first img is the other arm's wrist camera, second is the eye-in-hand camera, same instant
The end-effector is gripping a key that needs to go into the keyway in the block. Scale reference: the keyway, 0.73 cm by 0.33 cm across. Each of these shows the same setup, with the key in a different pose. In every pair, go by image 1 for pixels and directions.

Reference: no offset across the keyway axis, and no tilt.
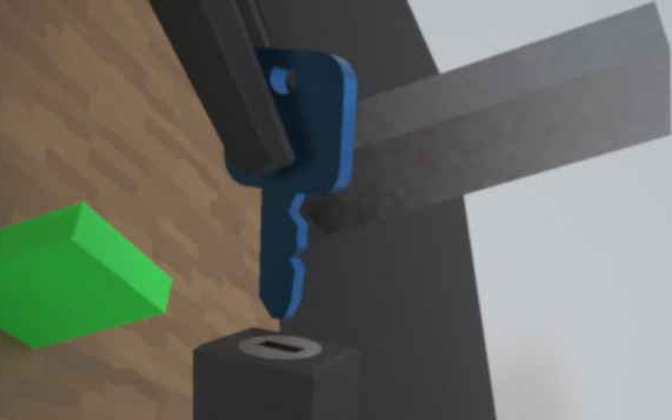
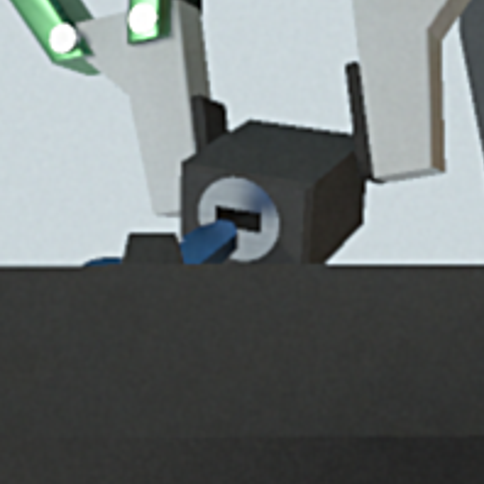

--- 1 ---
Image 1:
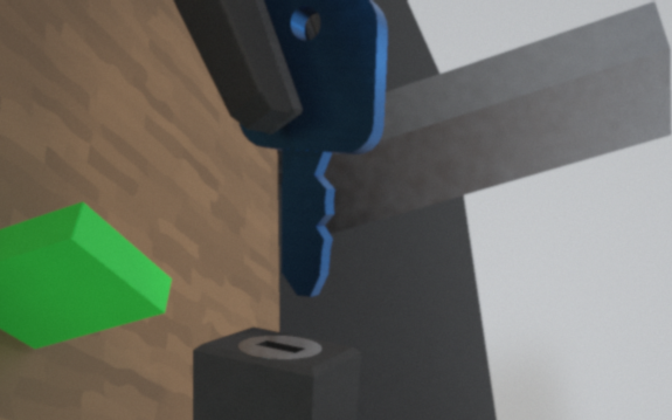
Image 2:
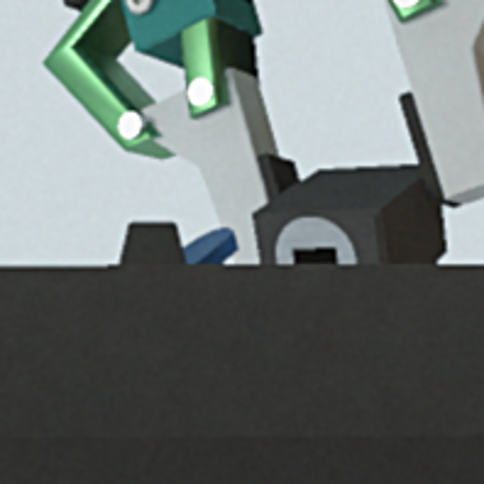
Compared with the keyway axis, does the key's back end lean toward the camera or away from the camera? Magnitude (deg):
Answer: Away, 3°

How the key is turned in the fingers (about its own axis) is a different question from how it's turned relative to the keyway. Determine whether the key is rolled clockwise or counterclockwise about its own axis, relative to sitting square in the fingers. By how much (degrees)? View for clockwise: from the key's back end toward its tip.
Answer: Counterclockwise, 17°

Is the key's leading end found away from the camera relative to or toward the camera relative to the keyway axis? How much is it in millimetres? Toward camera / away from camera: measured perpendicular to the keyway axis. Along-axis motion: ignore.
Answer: Toward, 10.3 mm

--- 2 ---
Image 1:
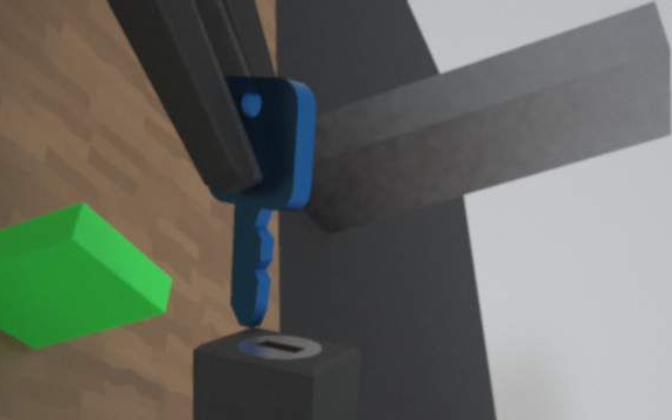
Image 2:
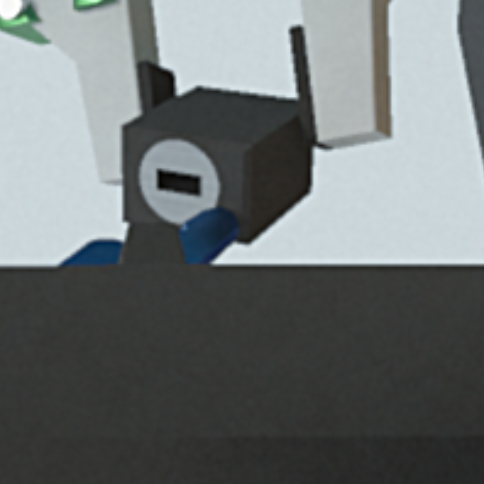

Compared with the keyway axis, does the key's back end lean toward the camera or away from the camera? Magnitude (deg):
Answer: Away, 2°

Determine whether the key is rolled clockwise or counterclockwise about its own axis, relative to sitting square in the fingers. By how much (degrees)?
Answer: Clockwise, 13°

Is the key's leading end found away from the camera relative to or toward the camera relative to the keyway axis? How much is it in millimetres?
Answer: Away, 7.2 mm

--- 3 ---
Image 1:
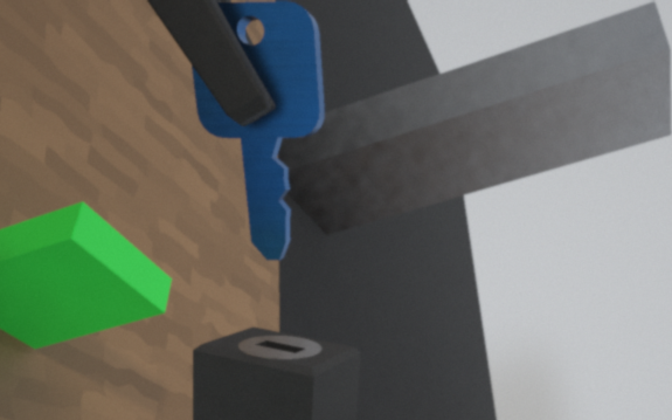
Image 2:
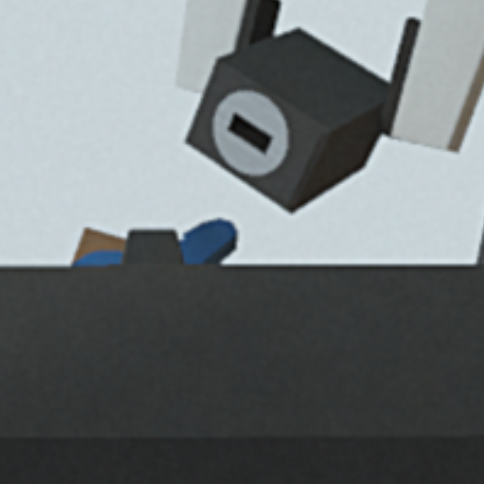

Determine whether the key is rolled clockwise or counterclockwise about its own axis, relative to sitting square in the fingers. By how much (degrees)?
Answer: Clockwise, 5°

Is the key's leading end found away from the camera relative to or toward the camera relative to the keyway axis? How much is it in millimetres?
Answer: Away, 10.8 mm
